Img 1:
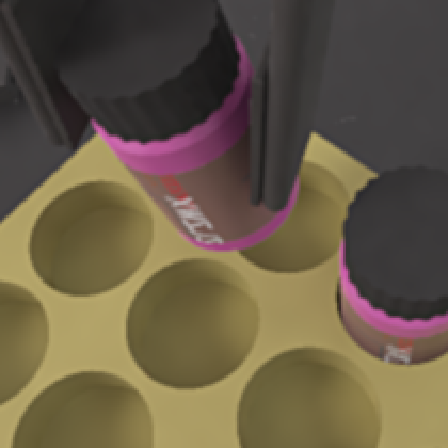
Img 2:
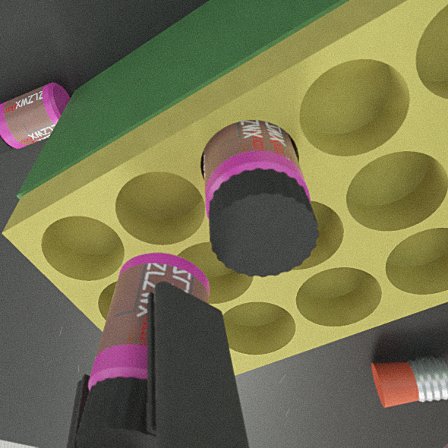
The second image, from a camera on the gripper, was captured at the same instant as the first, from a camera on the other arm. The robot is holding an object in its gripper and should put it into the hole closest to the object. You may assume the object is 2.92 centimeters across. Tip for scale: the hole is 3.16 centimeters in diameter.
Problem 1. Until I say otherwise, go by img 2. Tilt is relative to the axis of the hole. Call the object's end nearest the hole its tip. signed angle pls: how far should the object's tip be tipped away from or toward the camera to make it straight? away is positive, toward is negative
+9°

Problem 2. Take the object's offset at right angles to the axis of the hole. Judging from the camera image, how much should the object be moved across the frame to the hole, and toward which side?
3.6 mm toward the left

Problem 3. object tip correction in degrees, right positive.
-5

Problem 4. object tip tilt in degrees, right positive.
5

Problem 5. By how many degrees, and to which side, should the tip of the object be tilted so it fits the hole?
5° to the left

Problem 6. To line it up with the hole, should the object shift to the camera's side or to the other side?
the camera's side
